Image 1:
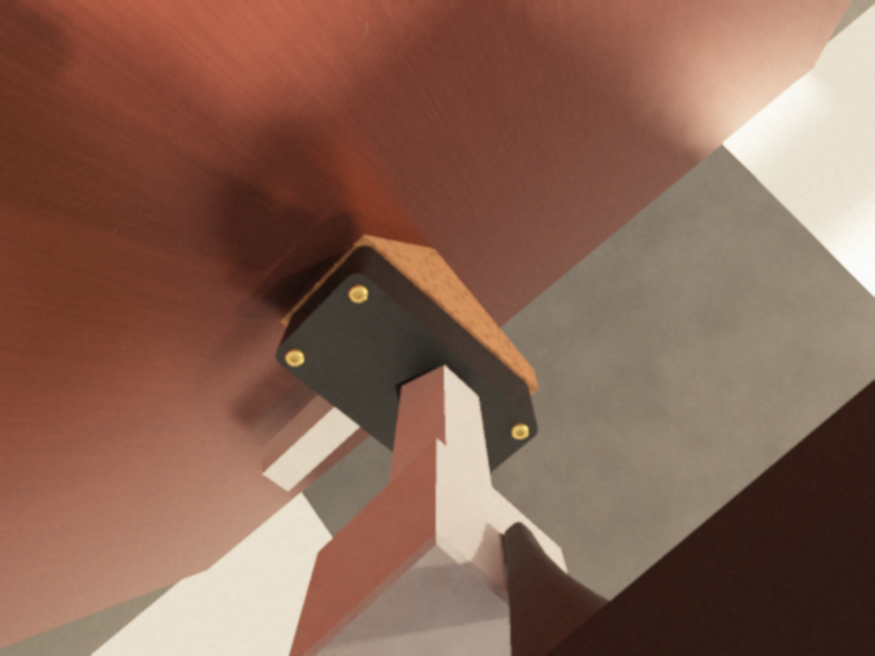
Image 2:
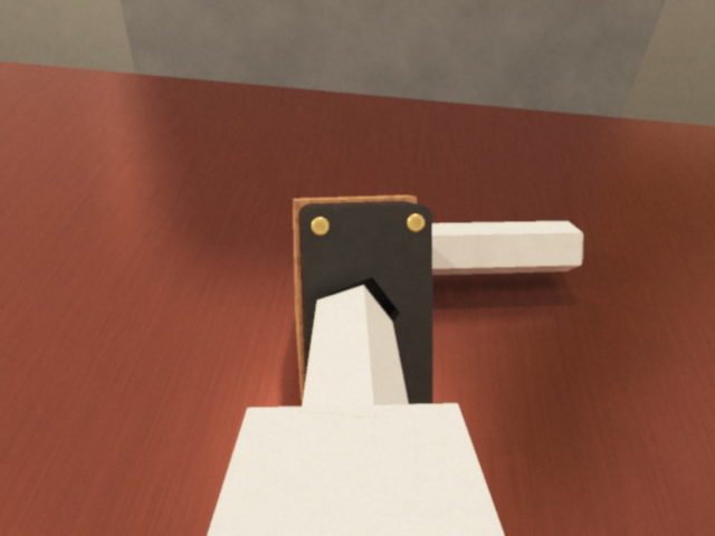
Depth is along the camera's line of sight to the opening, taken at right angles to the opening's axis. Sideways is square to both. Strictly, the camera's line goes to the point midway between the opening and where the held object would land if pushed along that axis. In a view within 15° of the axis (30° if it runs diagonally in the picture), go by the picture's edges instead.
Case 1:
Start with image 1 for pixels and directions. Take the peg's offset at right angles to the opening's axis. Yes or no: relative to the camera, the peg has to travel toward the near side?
No
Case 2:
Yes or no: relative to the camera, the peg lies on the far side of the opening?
No
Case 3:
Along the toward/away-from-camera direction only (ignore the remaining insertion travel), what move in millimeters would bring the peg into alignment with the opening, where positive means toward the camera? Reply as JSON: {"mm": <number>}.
{"mm": -3}
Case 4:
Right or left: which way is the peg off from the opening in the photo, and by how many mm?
Right, 2 mm
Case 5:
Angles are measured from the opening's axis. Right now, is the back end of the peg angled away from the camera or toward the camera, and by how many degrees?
Toward the camera, 10 degrees
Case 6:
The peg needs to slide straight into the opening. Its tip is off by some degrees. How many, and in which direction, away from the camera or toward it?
10 degrees, away from the camera.
